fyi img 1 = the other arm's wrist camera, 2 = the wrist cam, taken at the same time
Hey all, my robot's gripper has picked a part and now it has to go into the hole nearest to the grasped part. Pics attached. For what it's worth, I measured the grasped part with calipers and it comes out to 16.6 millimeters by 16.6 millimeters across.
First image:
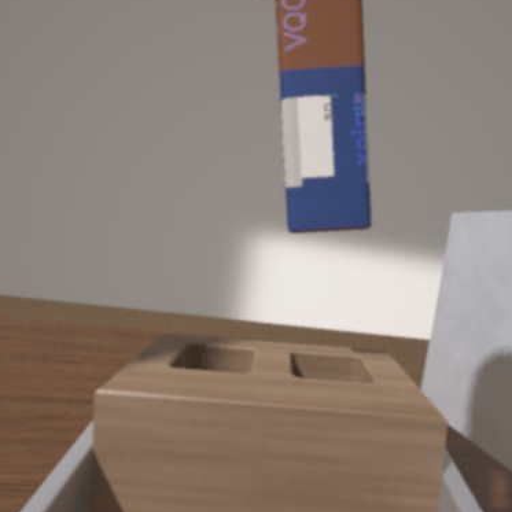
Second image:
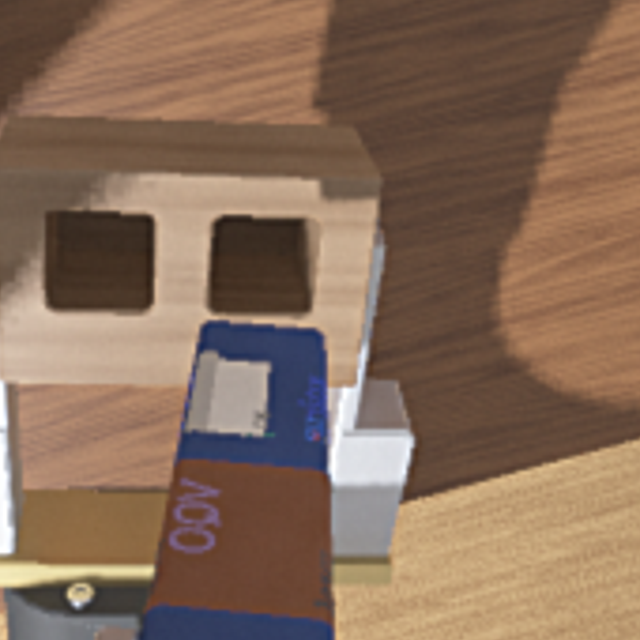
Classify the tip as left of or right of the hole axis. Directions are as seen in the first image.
left
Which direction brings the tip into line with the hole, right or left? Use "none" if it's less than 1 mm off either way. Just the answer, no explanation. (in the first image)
right
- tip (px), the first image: (326, 231)
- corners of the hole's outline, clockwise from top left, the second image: (213, 215), (323, 218), (313, 316), (207, 314)
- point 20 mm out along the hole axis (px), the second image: (277, 327)
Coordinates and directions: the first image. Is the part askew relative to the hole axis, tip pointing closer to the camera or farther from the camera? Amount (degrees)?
farther, 1°
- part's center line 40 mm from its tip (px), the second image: (242, 584)
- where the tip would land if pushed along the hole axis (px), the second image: (242, 277)
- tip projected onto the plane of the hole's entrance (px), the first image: (315, 367)
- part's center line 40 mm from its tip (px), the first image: (317, 40)
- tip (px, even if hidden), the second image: (259, 376)
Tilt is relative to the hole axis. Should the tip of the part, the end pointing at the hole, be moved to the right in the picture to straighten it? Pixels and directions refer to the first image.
No
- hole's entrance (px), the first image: (329, 365)
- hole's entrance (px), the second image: (264, 267)
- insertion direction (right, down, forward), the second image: [-0.06, -0.42, 0.90]
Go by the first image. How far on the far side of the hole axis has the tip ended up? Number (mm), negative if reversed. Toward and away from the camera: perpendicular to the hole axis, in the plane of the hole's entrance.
-2.3
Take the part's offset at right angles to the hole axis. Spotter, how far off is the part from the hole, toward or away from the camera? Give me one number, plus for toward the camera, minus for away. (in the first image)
+2.3 mm
